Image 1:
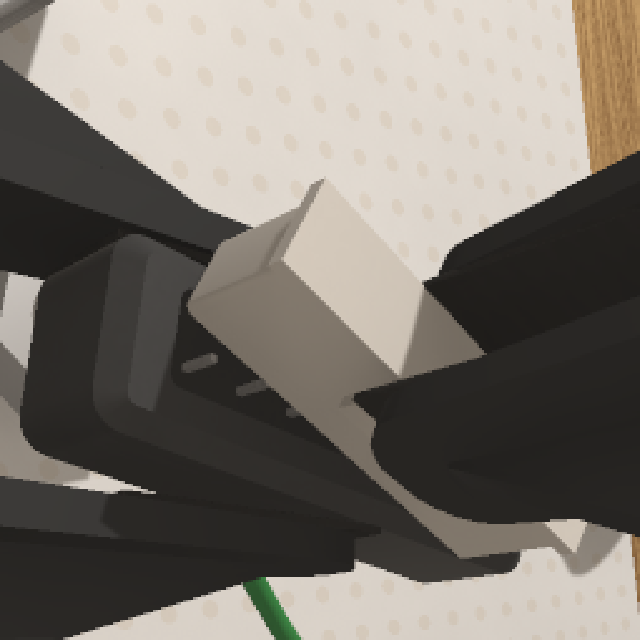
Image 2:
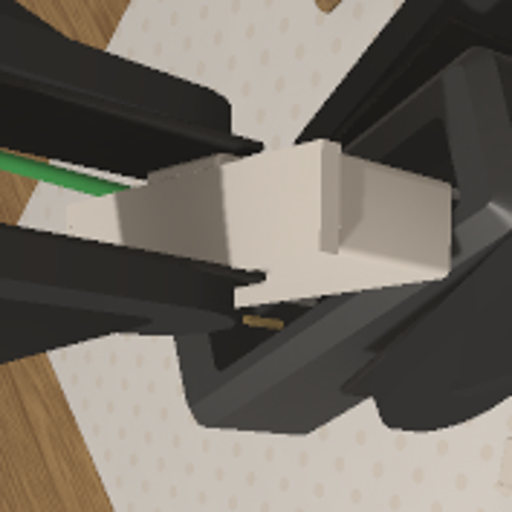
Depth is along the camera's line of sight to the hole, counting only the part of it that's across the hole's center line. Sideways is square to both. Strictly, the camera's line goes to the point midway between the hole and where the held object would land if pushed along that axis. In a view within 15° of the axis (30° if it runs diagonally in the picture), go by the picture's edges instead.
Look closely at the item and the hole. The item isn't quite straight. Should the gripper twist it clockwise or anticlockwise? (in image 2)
anticlockwise

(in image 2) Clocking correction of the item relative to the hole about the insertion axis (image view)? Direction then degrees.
CCW 20 deg

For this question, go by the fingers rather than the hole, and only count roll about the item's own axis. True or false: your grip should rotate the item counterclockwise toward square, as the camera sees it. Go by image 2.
True

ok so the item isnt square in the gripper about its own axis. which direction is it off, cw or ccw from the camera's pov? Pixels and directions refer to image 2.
cw

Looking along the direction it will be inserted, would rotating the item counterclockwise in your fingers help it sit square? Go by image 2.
Yes
